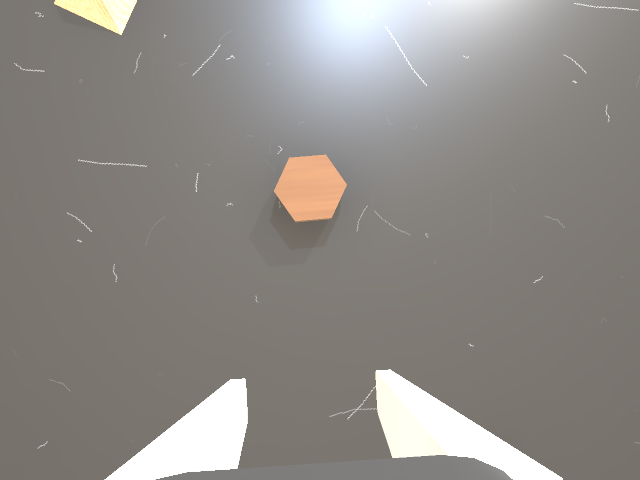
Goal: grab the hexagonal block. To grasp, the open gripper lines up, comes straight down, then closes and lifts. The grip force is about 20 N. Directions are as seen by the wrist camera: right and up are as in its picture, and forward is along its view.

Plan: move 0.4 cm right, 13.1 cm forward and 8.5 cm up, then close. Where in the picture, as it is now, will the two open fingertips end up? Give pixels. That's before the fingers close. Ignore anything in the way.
(286, 191) and (358, 188)

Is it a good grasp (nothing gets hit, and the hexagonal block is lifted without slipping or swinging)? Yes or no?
No

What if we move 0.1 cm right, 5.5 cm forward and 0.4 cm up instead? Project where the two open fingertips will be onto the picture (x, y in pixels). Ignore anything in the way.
(267, 350) and (363, 344)

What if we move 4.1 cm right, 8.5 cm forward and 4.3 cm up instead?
(350, 263) and (435, 258)

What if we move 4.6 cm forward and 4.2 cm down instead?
(263, 458) and (363, 451)

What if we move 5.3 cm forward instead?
(264, 360) and (362, 354)

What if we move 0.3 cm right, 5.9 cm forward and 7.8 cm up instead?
(272, 190) and (367, 186)

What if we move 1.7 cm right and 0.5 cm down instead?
(294, 414) and (423, 405)

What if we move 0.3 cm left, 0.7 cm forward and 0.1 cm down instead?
(242, 396) and (367, 389)

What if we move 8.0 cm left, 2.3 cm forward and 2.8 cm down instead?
(52, 451) and (167, 443)
